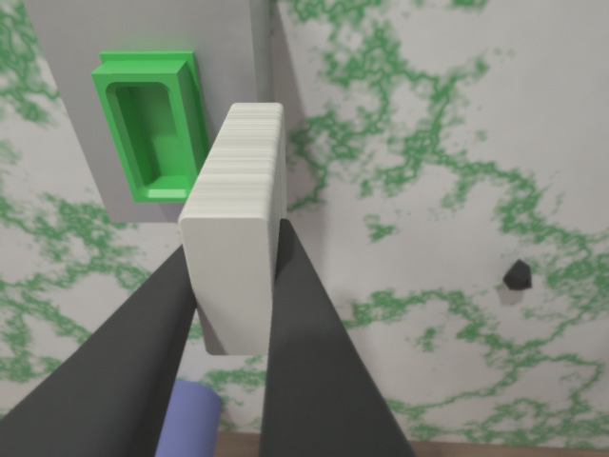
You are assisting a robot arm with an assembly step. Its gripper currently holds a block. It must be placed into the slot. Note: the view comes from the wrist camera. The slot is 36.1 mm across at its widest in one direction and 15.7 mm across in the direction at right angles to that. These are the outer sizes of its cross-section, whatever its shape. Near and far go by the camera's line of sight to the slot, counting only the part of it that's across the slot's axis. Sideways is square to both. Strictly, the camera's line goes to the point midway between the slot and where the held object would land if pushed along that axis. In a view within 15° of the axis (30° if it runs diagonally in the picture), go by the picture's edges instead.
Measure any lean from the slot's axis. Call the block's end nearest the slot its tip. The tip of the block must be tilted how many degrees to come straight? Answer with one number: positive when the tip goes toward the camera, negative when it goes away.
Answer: +4°
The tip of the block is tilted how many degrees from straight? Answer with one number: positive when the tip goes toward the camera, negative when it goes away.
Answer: -4°
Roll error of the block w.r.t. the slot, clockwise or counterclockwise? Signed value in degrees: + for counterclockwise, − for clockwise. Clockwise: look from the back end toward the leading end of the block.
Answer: 0
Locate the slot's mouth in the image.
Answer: [153, 145]
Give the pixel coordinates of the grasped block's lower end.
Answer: [261, 160]
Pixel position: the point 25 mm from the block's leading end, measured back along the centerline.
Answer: [252, 202]
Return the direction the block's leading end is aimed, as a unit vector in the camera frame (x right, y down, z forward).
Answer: [0.00, -0.57, 0.82]
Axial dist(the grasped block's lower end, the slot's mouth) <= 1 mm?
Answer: no
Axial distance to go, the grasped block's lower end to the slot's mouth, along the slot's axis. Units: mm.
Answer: 7 mm
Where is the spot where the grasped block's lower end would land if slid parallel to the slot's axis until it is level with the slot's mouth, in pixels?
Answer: [263, 148]
